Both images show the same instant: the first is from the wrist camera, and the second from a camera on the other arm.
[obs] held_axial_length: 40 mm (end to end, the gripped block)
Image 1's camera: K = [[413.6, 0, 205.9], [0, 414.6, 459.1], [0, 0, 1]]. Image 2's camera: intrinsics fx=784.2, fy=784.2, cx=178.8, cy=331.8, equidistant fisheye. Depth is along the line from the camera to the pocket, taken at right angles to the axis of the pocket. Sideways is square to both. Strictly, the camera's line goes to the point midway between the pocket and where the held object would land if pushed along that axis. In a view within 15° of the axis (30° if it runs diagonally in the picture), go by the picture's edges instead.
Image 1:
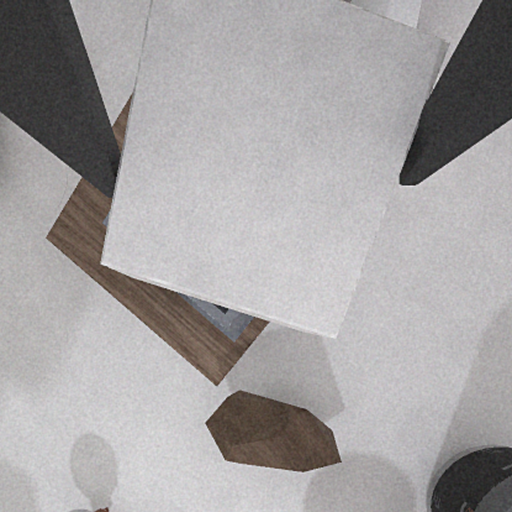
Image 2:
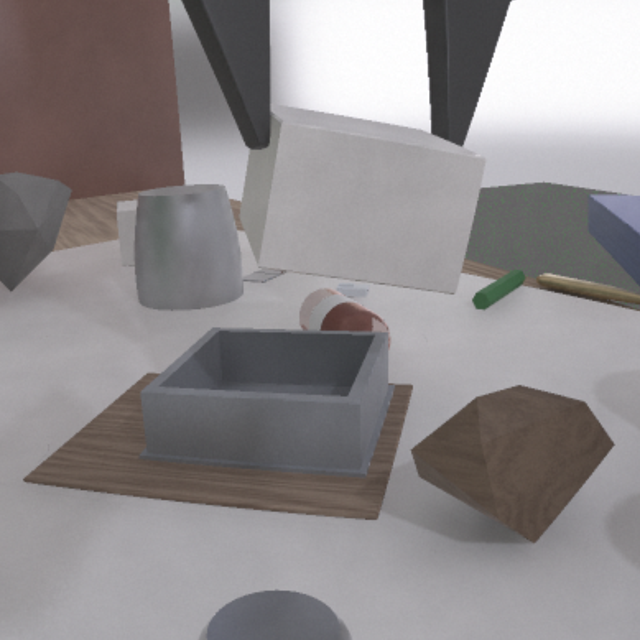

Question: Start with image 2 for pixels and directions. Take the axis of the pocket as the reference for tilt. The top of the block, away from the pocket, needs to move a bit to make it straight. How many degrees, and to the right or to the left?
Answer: 13° to the left

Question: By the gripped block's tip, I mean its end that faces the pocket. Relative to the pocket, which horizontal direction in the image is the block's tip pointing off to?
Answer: Left

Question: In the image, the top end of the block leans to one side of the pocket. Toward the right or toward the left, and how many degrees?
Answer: Toward the right, 13°

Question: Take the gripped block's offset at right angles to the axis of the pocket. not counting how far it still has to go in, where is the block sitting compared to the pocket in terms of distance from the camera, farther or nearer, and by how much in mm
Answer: nearer, 8 mm

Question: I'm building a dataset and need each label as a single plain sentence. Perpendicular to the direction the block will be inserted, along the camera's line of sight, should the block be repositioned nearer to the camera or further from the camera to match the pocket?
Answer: It should be repositioned further from the camera.

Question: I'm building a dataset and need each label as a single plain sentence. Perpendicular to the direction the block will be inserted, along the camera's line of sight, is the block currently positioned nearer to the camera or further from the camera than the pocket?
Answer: It is positioned nearer to the camera.

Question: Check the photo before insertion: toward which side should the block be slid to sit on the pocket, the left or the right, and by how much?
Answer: The left, 22 mm

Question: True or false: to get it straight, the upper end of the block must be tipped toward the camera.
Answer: False

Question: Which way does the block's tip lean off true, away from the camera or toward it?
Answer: Away

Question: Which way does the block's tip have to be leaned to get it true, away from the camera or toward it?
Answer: Toward
